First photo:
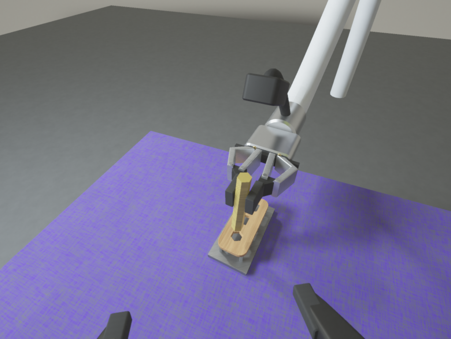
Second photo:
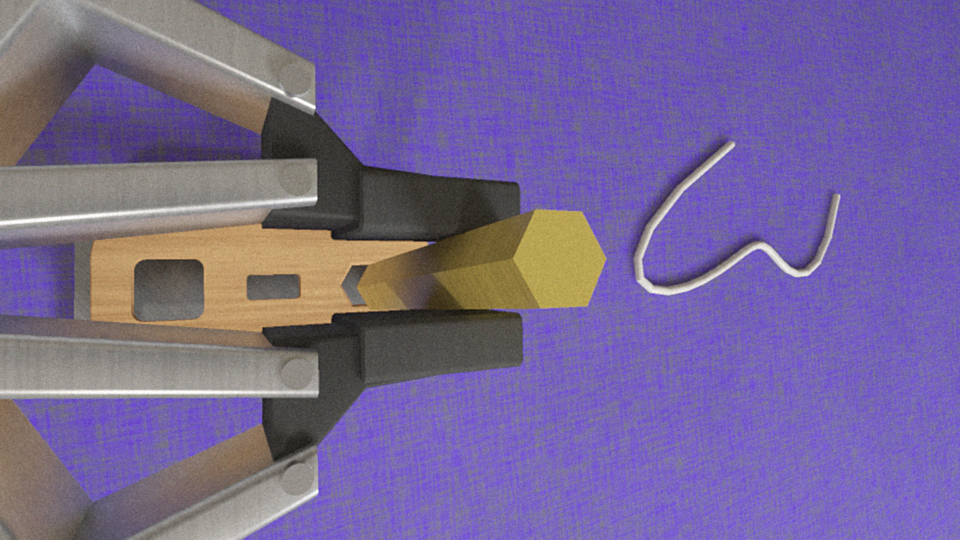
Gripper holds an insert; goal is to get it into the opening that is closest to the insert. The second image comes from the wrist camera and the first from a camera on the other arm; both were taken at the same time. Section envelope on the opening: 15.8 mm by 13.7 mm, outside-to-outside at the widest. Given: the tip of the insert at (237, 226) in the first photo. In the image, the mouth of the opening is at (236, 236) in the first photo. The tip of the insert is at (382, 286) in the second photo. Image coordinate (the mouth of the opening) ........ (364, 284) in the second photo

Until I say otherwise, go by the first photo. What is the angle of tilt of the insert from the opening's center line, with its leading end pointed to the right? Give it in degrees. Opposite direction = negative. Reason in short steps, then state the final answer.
Leading end at (237, 226)
50 mm back along its center line: (240, 202)
If it were straight, that would be at (238, 202)
The difference has a component of 1.9 px to the right
At about 0.88 px/mm, that's 1.9 / 0.88 = 2.2 mm
Its rear end leans asin(2.2 / 50) = 3° that way, so its leading end points to the left
Answer: -3
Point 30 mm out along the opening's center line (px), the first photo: (237, 223)
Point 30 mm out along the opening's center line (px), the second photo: (390, 283)
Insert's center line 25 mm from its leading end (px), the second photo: (408, 282)
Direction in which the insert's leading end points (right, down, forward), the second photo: [-0.43, 0.09, 0.90]
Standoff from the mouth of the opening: 22.7 mm
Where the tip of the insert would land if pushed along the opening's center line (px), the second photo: (363, 286)
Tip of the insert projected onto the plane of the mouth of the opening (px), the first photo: (236, 235)
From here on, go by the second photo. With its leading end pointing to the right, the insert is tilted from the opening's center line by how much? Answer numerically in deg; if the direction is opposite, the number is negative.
1
